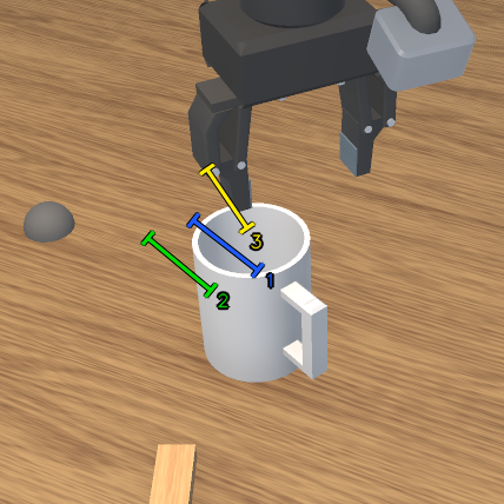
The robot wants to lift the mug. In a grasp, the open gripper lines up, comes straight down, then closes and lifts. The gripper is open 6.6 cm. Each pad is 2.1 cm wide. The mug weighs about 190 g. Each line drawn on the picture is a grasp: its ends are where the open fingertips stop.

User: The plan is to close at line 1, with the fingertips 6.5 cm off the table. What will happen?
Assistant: It's held firmly, and lifts cleanly.
